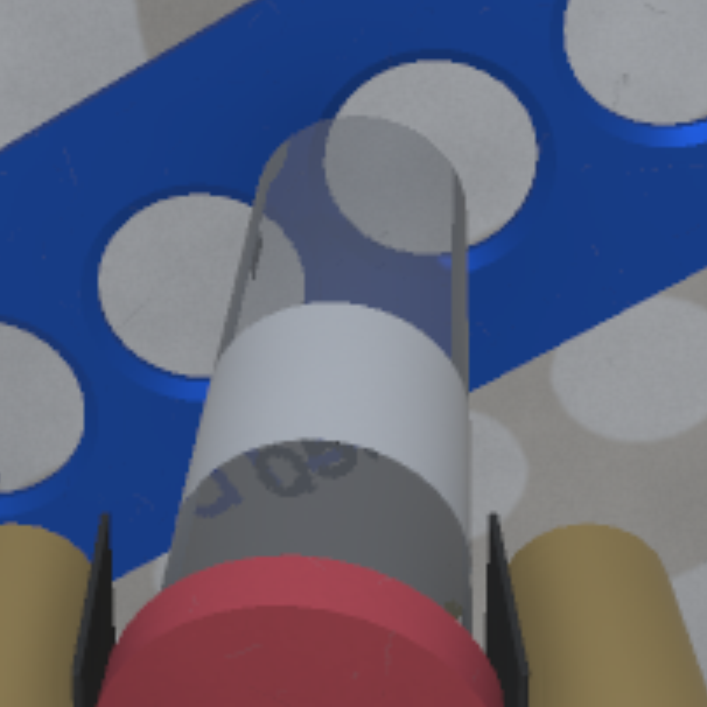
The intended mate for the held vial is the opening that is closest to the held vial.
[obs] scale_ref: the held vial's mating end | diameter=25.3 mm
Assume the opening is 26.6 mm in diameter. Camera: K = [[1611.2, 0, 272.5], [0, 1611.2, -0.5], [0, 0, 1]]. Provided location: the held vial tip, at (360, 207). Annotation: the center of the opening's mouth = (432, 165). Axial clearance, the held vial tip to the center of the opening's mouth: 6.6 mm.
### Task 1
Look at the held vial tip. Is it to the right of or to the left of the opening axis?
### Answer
Left
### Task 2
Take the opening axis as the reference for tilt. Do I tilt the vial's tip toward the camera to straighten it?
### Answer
No.
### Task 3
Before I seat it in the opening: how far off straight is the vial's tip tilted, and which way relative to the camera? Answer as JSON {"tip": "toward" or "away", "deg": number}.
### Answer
{"tip": "toward", "deg": 3}
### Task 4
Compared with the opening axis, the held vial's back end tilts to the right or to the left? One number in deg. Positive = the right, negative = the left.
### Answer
-6
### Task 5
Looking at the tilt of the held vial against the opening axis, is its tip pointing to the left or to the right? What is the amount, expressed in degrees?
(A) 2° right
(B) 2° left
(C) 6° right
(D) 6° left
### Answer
C
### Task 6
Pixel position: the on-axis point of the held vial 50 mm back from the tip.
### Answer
(330, 471)
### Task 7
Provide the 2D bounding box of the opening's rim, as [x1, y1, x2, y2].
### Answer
[325, 65, 539, 262]
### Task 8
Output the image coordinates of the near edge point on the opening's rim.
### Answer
(417, 65)
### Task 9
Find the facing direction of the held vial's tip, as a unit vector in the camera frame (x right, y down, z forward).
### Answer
[0.10, -0.36, 0.93]
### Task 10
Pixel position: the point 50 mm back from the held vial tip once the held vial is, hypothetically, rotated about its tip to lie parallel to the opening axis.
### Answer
(382, 440)
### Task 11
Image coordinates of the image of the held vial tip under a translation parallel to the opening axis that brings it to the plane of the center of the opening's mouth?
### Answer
(358, 184)
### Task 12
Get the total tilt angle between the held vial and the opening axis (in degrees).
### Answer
7°
